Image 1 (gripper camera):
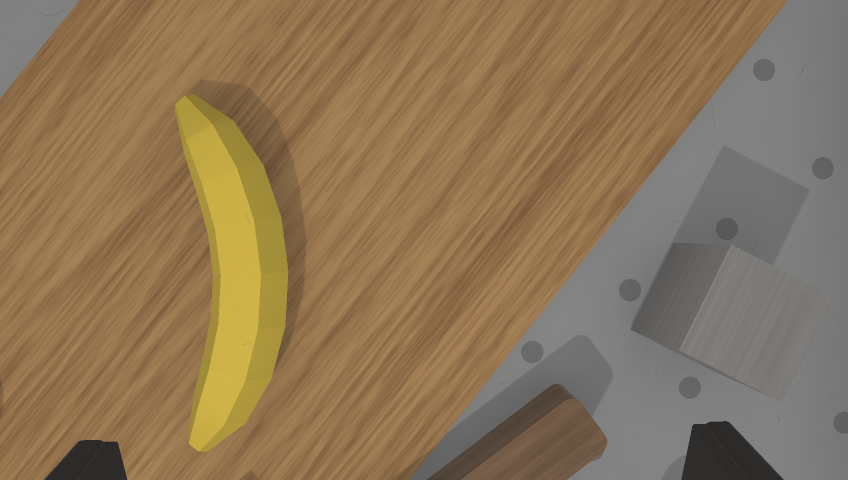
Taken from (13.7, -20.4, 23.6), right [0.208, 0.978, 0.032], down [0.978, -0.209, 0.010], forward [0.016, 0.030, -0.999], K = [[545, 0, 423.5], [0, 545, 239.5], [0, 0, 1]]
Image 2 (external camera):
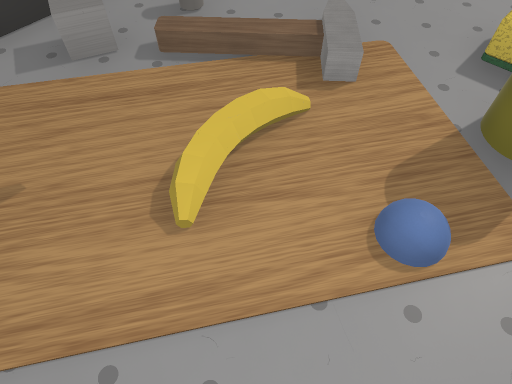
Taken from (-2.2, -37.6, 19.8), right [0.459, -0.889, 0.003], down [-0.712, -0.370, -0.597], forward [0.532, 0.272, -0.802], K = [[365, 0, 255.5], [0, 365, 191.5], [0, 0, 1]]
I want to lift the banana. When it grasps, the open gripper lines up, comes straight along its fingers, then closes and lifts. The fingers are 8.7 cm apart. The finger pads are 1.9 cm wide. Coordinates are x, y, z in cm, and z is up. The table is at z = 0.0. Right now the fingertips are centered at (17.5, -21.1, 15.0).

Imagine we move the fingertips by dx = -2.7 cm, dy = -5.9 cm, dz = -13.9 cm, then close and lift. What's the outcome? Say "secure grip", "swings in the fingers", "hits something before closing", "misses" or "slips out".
secure grip

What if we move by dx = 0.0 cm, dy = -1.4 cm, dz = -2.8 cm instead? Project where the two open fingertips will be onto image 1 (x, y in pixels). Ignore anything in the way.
(129, 440) and (549, 428)

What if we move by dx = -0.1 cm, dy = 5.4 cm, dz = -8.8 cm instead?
(436, 318) and (704, 312)
